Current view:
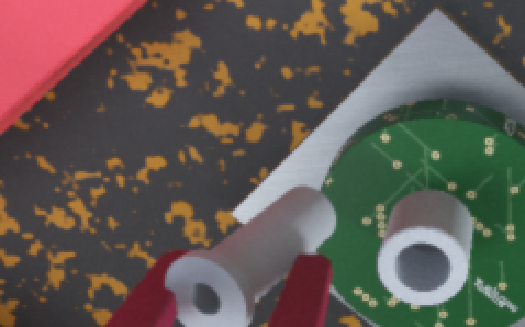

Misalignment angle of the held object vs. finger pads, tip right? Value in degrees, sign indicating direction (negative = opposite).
20.0
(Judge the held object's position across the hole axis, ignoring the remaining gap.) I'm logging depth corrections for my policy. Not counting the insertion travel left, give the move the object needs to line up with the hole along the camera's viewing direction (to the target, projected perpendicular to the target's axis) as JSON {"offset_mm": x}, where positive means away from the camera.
{"offset_mm": 14}
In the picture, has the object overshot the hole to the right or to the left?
It has overshot to the left.
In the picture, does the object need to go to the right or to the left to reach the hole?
It needs to go to the right.
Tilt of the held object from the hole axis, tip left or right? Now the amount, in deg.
19.0 degrees right
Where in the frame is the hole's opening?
(422, 267)
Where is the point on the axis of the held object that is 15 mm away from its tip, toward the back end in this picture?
(254, 258)
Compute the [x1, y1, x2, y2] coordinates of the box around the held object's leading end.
[282, 185, 335, 240]
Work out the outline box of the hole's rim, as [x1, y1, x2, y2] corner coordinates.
[394, 242, 450, 291]
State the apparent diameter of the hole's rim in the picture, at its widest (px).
57
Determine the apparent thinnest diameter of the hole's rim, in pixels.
49
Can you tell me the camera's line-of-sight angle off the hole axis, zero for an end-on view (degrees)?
31.9
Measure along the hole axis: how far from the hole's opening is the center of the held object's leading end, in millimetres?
16 mm
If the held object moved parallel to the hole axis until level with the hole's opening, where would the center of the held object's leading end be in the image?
(328, 168)
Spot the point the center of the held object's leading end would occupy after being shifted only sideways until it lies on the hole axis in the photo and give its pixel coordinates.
(412, 319)
